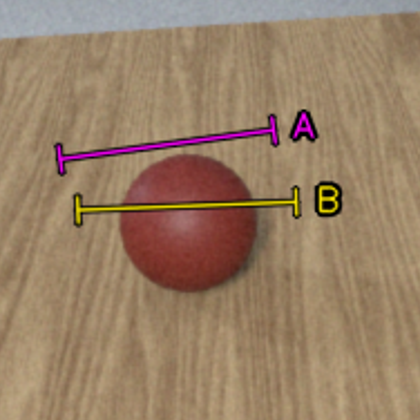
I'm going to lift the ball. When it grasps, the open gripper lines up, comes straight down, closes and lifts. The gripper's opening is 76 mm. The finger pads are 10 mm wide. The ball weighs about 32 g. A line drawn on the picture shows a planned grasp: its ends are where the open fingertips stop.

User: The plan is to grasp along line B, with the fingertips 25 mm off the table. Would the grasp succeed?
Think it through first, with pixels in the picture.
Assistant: Open fingertips: [78, 210] and [296, 202]
Way in: clear.
The fingers overlap it by 21 mm from their tips.
Width at the pads: 44 mm
Once gripped, the pads press on it about 15° from head-on.
Weight: about 32 g
Center of mass: [188, 223], 10 mm horizontally from the middle of where it's gripped
The pads can hold that.
Answer: Yes
